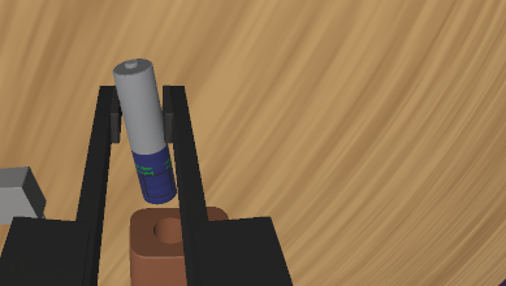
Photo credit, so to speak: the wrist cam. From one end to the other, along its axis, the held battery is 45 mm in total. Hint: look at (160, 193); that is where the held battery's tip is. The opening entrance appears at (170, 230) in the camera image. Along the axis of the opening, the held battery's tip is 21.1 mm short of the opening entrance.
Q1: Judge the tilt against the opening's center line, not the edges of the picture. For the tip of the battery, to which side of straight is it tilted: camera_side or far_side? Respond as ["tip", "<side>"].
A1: ["tip", "camera_side"]
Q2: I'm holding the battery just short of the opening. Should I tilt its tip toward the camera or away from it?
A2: Away from the camera.
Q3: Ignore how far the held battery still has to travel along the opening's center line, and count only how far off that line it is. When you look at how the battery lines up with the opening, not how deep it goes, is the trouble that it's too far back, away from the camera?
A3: No
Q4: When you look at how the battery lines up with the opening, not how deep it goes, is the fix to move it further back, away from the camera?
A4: Yes
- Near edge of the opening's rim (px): (170, 243)
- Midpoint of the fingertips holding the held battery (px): (142, 98)
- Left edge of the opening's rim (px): (153, 229)
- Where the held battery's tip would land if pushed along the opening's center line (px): (158, 235)
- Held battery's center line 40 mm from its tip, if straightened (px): (163, 82)
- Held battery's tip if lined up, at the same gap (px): (173, 188)
